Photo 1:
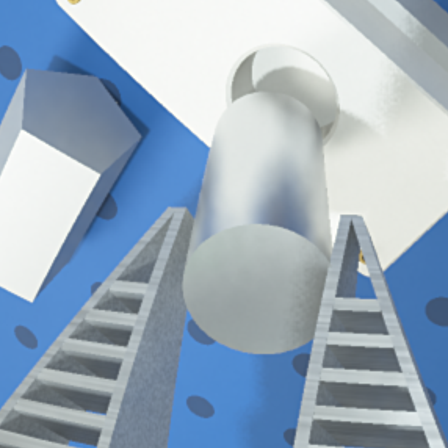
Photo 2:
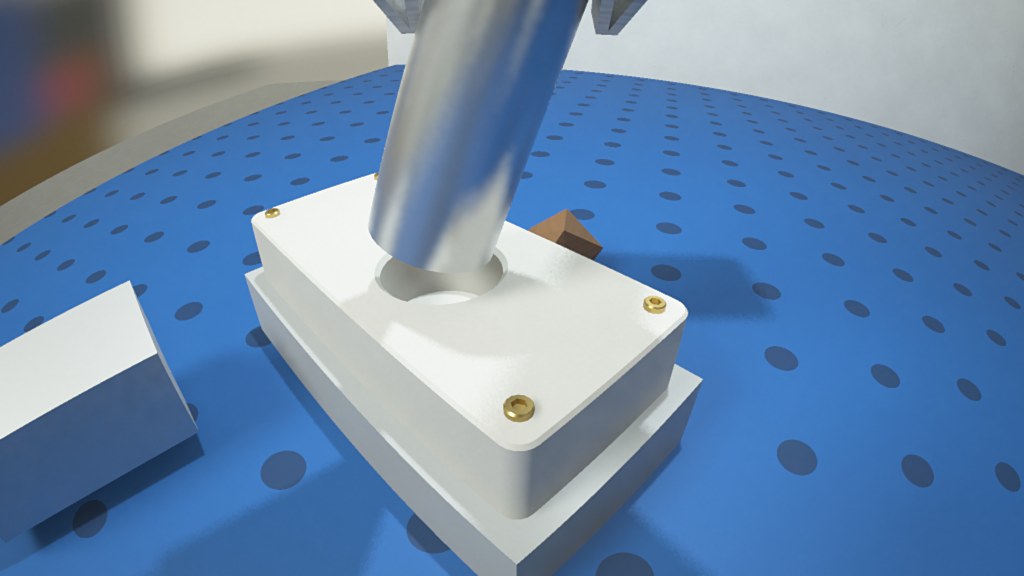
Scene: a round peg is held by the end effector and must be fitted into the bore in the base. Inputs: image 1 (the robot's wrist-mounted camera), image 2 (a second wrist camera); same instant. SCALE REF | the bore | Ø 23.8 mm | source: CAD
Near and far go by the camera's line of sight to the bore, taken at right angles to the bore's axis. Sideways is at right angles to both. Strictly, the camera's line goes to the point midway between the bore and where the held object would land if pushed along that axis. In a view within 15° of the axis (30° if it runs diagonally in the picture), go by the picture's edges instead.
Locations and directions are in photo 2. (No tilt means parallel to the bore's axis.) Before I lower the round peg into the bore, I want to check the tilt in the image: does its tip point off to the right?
No
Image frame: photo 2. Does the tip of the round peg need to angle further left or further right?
Further right
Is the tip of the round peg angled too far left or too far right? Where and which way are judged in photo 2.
Too far left
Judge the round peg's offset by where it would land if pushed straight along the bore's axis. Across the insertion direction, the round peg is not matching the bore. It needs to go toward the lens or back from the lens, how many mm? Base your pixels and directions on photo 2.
Back from the lens, 5 mm.
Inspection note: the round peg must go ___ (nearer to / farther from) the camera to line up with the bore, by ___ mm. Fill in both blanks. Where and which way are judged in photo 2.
Farther from, 5 mm
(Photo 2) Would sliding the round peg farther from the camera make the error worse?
No
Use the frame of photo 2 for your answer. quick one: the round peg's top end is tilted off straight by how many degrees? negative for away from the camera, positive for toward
+3°
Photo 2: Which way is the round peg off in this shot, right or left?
It's off to the left.
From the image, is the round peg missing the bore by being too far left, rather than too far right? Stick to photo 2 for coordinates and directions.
Yes
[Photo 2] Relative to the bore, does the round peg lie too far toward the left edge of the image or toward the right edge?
It lies too far toward the left edge.
